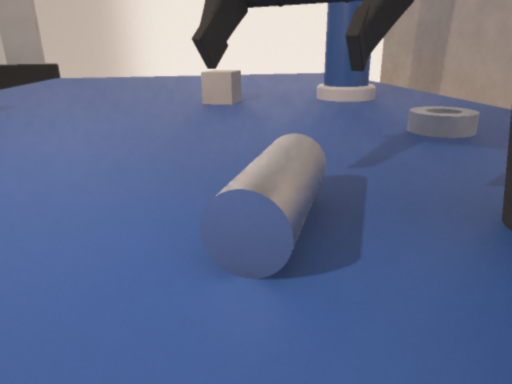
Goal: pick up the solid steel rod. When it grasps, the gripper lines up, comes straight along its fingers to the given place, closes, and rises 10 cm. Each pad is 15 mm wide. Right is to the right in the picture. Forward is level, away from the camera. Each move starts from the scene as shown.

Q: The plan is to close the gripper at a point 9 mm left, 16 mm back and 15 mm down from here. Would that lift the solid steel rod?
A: No.

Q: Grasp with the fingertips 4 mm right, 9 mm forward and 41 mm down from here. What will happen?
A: It slips out of the fingers as they lift.
